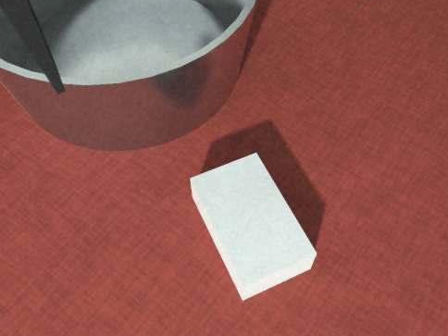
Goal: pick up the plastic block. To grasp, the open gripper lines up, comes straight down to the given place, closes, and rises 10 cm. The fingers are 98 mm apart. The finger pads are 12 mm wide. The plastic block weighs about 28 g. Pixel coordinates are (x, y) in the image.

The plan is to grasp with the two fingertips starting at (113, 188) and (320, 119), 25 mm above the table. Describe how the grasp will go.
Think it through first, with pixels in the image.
Way in: clear.
Between the pads: nothing. They close 7 mm short of it.
Answer: The fingers miss it, and close on air.
